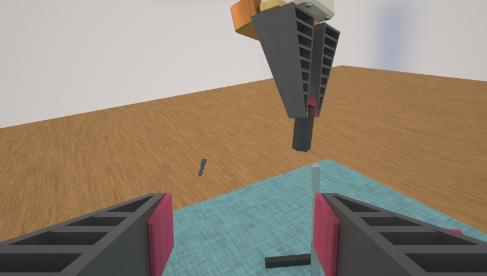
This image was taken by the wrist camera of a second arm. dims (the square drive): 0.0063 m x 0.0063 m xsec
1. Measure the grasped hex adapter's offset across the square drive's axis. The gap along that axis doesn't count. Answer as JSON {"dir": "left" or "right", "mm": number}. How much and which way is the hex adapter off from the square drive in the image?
{"dir": "left", "mm": 11.4}

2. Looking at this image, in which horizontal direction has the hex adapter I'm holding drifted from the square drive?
To the left.

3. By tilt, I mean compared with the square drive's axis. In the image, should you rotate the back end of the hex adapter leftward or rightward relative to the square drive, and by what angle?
Leftward, 6°

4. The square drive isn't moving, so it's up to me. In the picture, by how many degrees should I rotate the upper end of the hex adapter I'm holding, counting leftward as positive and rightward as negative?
6°
